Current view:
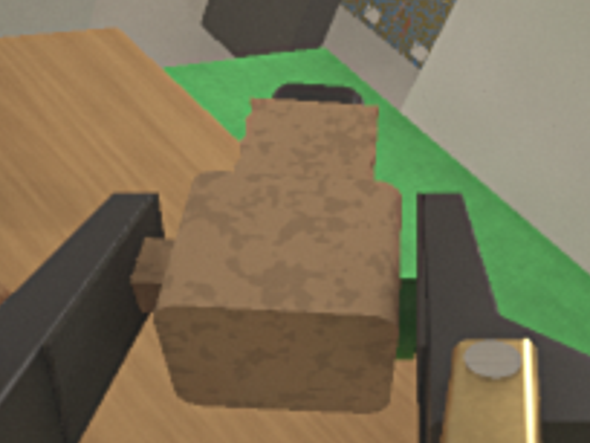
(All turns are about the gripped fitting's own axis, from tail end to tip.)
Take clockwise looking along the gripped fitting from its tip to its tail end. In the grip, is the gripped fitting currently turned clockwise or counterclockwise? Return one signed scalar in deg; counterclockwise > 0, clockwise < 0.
+4.7
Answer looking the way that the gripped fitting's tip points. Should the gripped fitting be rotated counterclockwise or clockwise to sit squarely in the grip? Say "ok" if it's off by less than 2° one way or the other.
counterclockwise
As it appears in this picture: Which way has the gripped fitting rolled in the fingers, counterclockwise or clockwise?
clockwise
